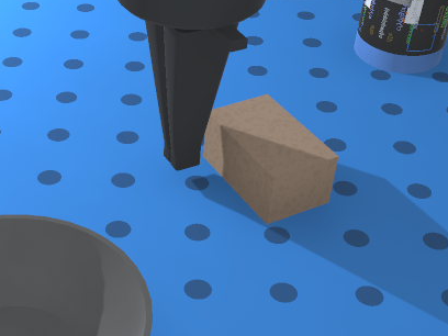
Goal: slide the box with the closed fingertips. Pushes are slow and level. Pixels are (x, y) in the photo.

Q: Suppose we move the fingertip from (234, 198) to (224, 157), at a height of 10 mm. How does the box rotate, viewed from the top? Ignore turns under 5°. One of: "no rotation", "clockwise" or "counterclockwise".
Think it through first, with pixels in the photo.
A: In the photo, it goes mostly up.
The center of mass is at (267, 156). Projected to the push's height, it's at (265, 166).
The push's line passes left of the center of mass.
Pushing up, left of the center of mass, turns it clockwise.
Answer: clockwise
